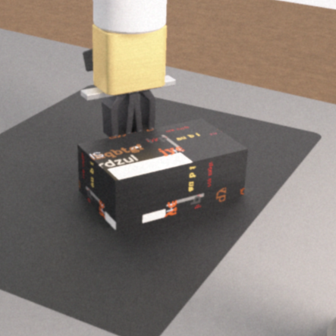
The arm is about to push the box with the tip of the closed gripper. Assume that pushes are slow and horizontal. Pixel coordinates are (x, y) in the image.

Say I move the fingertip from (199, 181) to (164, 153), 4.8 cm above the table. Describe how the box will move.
It slides along with almost no turn.
